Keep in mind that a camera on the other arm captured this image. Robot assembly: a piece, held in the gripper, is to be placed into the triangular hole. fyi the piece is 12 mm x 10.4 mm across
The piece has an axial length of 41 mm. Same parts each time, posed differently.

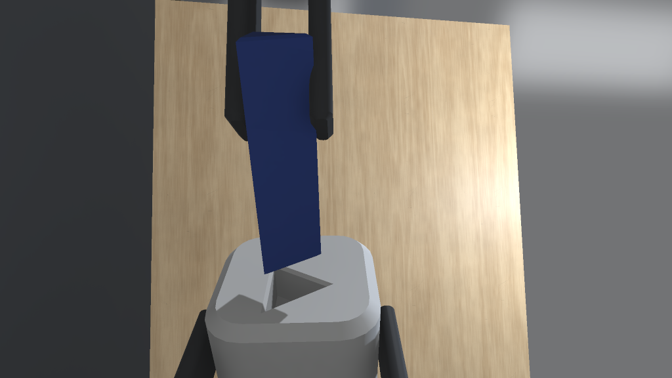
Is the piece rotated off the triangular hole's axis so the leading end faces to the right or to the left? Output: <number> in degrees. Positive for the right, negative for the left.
0

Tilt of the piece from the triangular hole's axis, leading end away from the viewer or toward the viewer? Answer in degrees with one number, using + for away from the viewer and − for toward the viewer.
0

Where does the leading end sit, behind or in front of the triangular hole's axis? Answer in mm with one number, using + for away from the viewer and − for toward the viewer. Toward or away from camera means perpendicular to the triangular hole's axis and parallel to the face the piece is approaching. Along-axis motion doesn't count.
0.0

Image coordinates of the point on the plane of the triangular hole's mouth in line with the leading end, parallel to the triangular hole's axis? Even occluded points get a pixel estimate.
[288, 284]

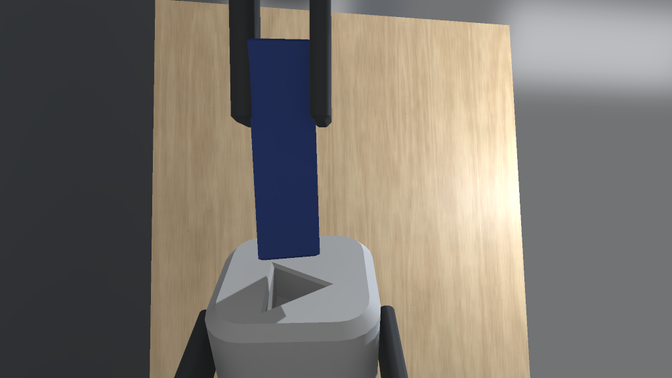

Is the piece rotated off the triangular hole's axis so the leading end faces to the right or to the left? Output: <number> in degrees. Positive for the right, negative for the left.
-2

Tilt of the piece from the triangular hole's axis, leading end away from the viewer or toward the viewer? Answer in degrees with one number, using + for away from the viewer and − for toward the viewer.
-18

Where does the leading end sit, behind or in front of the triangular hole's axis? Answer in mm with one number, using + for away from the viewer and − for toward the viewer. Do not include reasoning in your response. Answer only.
1.8

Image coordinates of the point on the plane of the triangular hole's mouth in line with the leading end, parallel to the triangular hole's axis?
[290, 279]

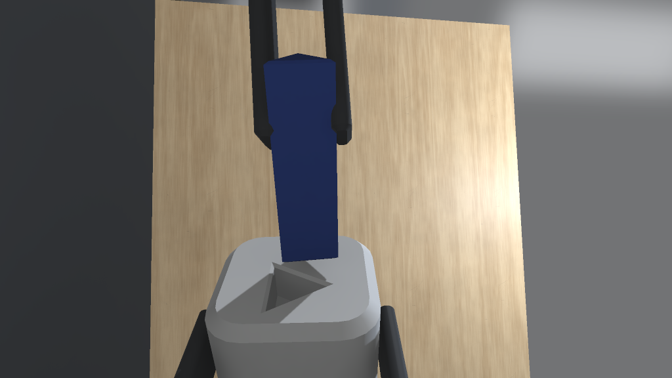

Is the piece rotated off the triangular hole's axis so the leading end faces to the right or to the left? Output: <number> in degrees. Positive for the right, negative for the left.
0

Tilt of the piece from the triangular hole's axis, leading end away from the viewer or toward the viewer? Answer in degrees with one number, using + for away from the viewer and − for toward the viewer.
0

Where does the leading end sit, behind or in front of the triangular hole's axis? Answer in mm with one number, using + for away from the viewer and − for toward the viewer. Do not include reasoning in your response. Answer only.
7.1

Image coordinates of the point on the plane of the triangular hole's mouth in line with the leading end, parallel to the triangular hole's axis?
[310, 261]

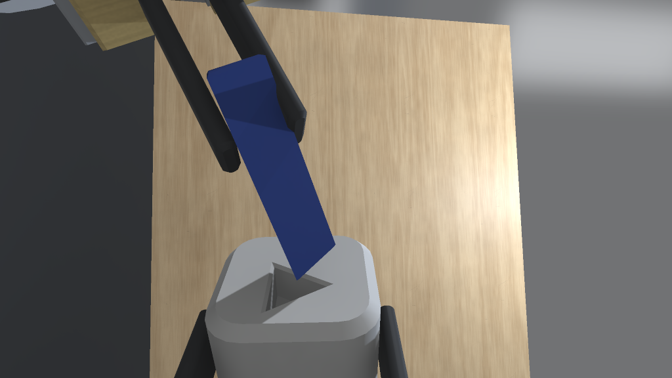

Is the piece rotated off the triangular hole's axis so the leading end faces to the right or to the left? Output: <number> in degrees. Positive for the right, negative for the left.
16

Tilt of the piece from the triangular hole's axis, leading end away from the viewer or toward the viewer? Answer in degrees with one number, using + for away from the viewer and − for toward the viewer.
-3

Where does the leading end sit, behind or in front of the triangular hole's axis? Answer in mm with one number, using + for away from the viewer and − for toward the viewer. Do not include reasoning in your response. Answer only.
3.0

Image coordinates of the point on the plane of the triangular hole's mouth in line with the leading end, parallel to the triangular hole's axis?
[307, 273]

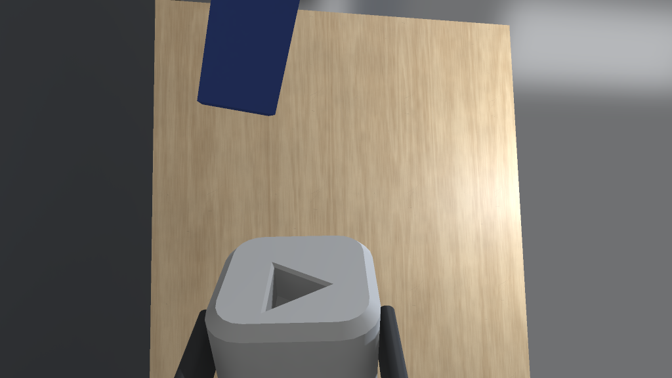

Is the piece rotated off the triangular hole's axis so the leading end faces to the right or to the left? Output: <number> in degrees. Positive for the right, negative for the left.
-17

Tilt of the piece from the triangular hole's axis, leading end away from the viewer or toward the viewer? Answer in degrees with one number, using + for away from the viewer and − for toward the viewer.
-1

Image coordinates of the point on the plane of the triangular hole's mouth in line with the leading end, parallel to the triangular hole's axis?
[258, 287]

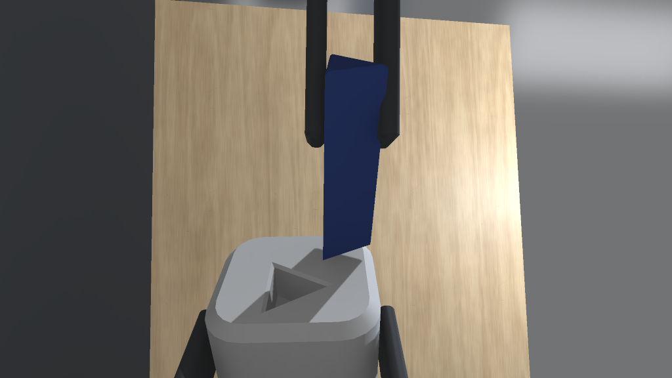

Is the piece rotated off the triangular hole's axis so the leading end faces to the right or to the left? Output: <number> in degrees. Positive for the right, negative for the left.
-2

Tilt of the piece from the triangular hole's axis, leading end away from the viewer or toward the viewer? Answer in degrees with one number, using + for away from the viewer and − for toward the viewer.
8

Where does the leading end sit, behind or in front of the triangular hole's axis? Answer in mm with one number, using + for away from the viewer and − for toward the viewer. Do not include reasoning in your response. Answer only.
10.2

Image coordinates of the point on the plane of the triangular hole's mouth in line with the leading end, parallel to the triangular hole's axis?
[340, 252]

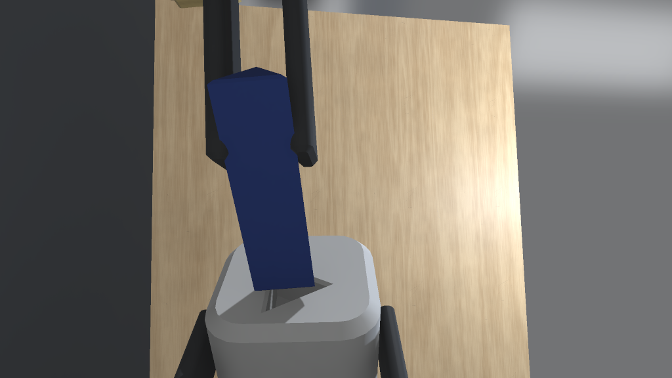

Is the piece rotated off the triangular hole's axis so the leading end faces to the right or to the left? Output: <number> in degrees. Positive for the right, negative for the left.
4

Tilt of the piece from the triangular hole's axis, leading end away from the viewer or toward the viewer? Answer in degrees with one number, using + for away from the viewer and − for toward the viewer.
0

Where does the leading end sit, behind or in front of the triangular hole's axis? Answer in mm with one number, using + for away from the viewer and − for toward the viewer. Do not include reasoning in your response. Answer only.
0.0

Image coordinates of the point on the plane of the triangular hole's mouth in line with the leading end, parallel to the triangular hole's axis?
[287, 285]

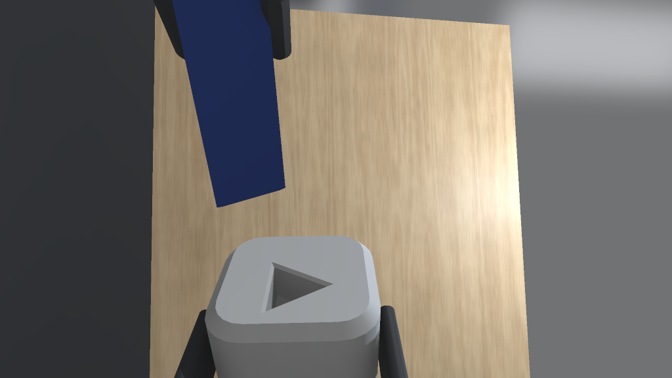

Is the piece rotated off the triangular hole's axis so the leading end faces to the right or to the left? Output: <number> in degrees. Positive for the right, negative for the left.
1

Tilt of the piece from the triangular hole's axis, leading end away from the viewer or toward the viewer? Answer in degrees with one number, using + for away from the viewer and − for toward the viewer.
6

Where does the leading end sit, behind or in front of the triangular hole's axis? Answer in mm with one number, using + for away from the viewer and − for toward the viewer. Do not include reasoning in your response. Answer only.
-1.0

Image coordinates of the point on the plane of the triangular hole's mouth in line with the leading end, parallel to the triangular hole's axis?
[259, 292]
